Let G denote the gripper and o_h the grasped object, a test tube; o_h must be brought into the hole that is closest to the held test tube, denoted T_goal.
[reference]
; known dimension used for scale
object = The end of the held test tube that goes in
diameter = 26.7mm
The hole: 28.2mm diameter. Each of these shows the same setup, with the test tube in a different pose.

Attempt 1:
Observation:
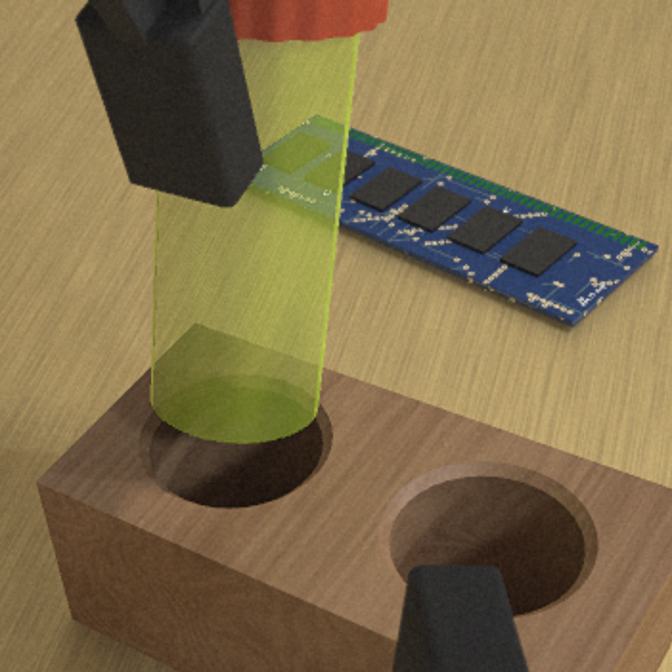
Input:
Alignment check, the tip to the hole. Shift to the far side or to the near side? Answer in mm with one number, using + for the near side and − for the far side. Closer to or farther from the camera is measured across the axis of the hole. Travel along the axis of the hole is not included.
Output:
2
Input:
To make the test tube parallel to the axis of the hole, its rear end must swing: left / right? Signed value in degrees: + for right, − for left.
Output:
-9
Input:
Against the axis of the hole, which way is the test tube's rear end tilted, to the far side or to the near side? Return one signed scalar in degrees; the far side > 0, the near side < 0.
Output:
12

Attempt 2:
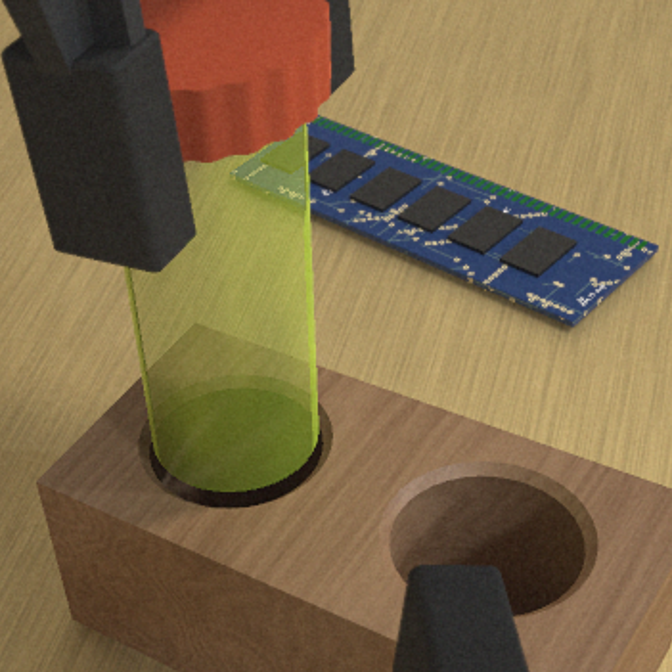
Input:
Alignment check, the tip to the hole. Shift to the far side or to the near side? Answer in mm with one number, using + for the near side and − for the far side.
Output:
0
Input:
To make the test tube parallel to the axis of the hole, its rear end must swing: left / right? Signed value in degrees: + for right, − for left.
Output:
0
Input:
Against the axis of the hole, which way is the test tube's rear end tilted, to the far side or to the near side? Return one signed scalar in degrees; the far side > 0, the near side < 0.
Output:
0
